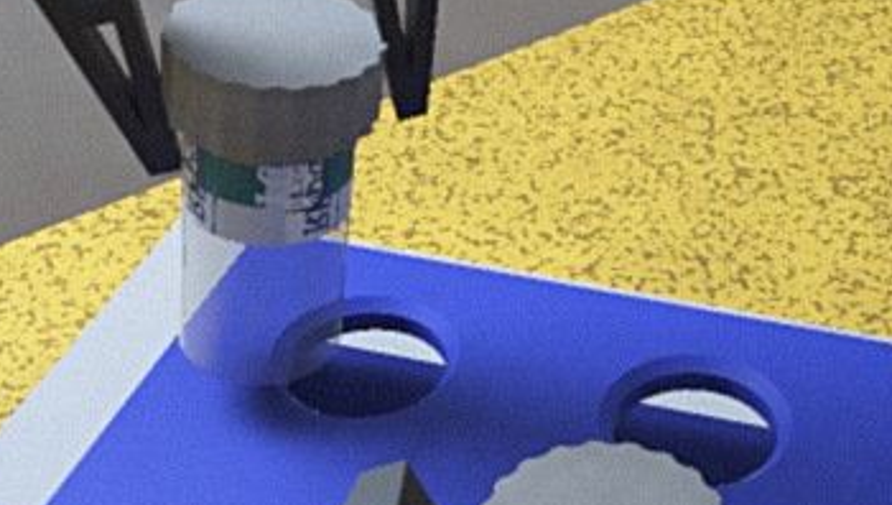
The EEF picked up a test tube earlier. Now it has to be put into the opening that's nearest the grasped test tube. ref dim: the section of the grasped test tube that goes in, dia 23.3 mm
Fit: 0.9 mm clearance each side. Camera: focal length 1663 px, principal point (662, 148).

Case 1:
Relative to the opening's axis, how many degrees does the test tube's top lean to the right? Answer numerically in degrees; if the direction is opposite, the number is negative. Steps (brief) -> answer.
Lower end at (260, 338)
50 mm back along its center line: (275, 45)
If it were straight, that would be at (223, 45)
The difference has a component of 51.7 px to the right
At about 7.77 px/mm, that's 51.7 / 7.77 = 6.7 mm
Its top leans asin(6.7 / 50) = 8° that way, so its lower end points to the left
So: +8
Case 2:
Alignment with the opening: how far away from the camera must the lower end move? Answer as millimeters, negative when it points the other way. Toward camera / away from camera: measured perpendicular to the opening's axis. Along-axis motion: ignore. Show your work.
Lower end at (260, 338), opening at (365, 353)
Gap along the axis ≈ 7.8 mm
Pushed straight in, it lands at (265, 378)
Its miss has a component of 11.5 px nearer to the camera
Scale that way ≈ 4.25 px/mm
Offset = 11.5 / 4.25 = 2.7 mm
So: +2.7
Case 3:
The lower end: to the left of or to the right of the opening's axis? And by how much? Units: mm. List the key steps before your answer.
Lower end at (260, 338), opening at (365, 353)
Gap along the axis ≈ 7.8 mm
Pushed straight in, it lands at (265, 378)
Its miss has a component of 101.7 px to the left
Scale that way ≈ 6.71 px/mm
Offset = 101.7 / 6.71 = 15.2 mm
So: 15.2 mm left
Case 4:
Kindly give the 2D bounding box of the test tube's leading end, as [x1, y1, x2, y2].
[187, 295, 331, 384]
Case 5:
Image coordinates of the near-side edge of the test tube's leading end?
(263, 384)
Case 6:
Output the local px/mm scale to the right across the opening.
6.6
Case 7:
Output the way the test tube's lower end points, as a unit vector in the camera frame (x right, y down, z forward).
[-0.16, 0.84, 0.52]
